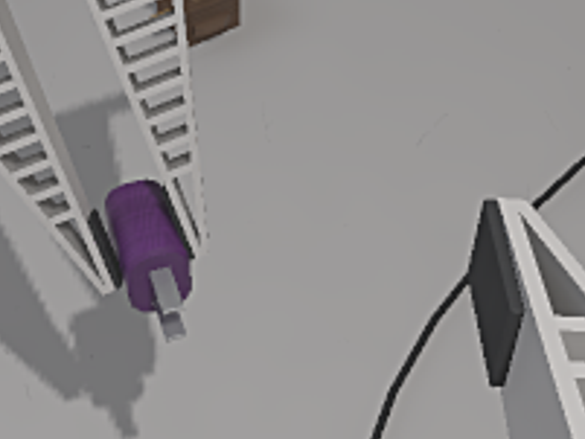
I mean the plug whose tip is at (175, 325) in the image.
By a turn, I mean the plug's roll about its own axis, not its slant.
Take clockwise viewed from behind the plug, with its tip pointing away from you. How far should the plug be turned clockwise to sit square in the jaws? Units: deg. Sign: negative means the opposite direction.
+15
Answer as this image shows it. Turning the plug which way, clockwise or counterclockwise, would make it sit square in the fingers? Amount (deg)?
Counterclockwise, 15°
